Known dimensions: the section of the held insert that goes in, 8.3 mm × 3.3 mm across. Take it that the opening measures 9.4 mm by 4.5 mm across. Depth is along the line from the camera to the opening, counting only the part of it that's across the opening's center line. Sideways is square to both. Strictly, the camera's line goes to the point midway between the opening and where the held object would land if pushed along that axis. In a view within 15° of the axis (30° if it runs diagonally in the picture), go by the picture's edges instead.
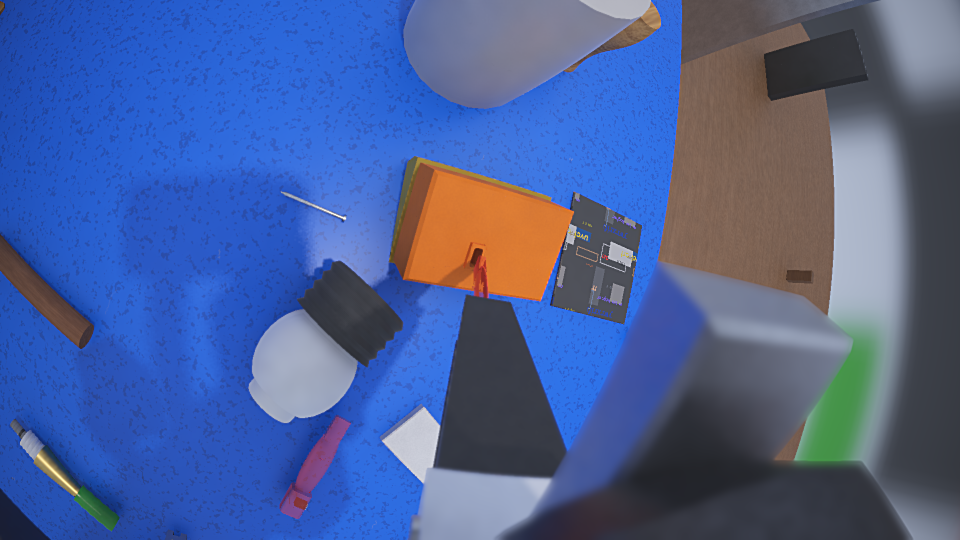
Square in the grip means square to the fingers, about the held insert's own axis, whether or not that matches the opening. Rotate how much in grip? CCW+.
+7°
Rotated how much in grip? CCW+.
-7°
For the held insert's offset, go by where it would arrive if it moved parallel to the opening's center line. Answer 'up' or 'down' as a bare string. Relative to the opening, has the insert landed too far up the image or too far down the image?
down
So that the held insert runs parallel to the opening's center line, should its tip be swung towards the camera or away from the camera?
towards
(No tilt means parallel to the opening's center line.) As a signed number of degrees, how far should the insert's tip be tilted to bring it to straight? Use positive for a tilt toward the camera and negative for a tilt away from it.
+12°
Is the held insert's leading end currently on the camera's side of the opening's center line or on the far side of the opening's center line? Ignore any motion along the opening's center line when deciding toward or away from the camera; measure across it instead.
far side
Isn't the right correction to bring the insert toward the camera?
Yes
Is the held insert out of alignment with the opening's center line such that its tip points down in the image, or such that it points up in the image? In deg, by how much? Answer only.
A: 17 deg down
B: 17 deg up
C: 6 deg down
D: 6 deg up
B
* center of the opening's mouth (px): [476, 258]
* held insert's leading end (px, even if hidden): [479, 263]
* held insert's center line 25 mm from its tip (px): [480, 290]
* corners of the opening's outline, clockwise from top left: [474, 247], [483, 249], [477, 268], [468, 266]
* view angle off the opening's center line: 30 deg
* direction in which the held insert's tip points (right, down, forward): [-0.02, -0.43, 0.90]
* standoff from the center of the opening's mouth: 2.4 mm
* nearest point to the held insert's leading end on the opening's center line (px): [478, 259]
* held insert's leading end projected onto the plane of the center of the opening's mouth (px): [477, 261]
